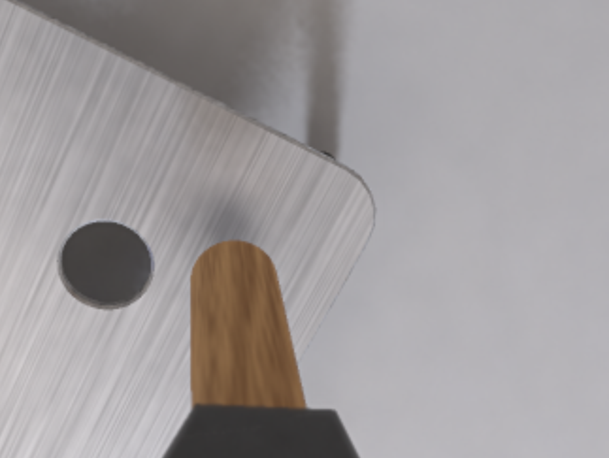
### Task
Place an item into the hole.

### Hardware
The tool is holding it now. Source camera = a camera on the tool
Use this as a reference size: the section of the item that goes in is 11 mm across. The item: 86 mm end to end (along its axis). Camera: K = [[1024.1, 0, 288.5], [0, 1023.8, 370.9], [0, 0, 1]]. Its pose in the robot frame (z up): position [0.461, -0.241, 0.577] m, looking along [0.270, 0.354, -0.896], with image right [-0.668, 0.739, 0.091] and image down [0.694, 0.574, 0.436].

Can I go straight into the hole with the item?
Not yet. Shift the item 16.6 mm left and 2.6 mm to the far side. Then slide it straight in.
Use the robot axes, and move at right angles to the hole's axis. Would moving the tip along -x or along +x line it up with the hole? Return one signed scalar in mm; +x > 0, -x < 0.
12.0
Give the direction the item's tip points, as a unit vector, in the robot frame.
[0.00, 0.00, -1.00]
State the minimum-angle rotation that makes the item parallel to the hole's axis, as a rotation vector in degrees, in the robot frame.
[0, 0, 0]
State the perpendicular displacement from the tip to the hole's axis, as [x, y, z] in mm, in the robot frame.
[12.0, -11.8, 0.0]
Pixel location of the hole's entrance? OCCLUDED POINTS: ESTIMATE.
[106, 265]
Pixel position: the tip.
[234, 281]
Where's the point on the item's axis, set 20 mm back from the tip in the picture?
[241, 347]
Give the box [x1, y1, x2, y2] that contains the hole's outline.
[60, 222, 151, 306]
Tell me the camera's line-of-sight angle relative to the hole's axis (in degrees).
20
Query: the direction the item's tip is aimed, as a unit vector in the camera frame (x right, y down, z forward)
[-0.09, -0.44, 0.90]
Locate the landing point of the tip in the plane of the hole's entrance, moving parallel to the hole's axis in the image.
[230, 254]
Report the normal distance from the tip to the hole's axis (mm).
16.8
